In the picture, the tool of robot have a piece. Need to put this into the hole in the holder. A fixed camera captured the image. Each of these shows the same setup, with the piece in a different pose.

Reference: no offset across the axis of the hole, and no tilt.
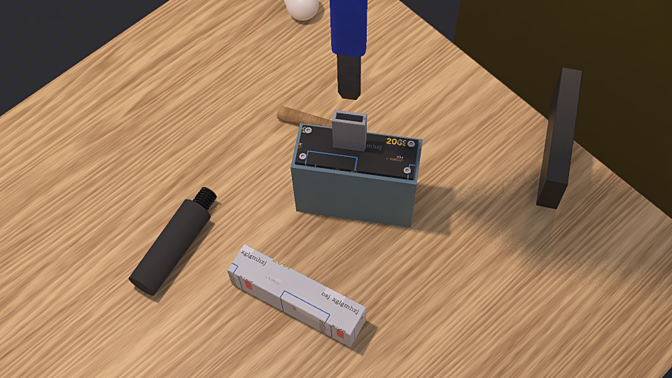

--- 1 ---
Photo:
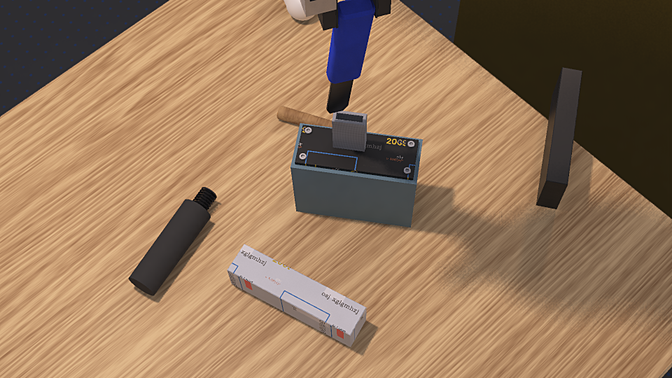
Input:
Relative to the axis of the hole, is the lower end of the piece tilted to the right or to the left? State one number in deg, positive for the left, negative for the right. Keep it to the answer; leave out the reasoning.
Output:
5
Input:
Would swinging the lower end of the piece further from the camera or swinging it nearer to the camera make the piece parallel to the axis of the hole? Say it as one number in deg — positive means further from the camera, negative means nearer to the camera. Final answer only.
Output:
-7
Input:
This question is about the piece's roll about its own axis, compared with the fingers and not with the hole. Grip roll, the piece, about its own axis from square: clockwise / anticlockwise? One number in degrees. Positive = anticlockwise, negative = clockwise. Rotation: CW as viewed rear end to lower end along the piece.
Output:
0
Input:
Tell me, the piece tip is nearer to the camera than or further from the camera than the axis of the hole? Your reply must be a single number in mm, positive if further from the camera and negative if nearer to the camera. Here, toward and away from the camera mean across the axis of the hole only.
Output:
-1
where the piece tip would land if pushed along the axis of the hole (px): [336, 118]
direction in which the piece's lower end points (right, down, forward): [-0.08, 0.35, 0.93]

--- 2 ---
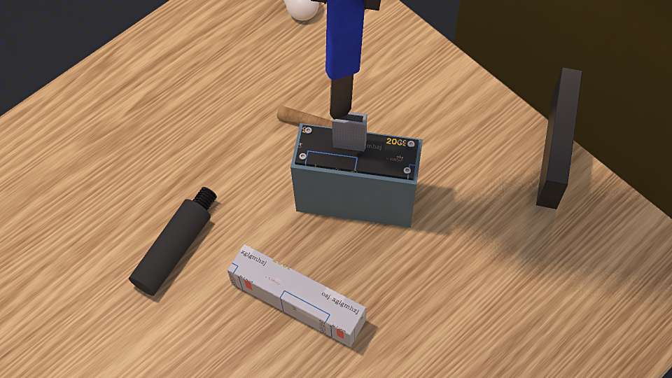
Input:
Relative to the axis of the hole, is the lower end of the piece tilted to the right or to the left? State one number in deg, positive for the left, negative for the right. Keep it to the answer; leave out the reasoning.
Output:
2
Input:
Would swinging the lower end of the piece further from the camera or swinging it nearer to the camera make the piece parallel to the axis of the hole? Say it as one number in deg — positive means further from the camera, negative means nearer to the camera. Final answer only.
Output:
0
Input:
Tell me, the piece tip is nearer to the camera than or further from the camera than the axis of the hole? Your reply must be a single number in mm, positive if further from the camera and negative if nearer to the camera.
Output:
-5
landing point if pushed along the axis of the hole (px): [340, 122]
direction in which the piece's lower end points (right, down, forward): [-0.02, 0.46, 0.89]

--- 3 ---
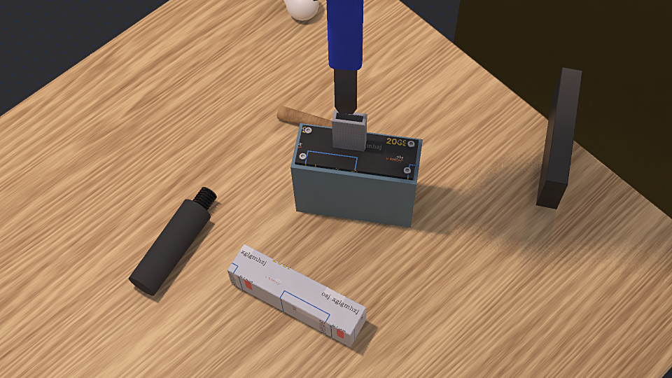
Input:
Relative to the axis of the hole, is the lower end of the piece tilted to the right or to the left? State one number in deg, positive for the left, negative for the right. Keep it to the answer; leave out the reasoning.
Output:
0
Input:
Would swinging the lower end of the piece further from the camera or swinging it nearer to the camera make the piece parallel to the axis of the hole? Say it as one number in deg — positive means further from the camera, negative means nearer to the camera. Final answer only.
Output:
2
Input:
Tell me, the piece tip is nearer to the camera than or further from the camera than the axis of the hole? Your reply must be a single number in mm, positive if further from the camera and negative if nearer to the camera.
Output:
1
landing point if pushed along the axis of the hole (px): [345, 116]
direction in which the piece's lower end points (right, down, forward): [0.01, 0.50, 0.87]

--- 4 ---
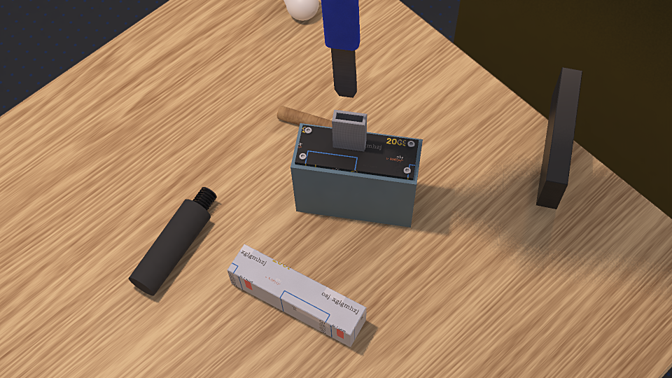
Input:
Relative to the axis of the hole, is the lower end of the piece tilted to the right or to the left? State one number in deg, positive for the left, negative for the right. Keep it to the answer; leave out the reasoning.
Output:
-2
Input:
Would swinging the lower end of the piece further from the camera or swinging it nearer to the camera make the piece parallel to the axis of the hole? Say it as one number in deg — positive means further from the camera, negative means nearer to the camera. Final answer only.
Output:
3
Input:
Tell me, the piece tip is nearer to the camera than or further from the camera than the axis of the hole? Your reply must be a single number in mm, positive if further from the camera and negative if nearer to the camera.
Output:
1
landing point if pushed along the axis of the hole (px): [346, 116]
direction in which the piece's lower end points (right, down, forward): [0.05, 0.51, 0.86]
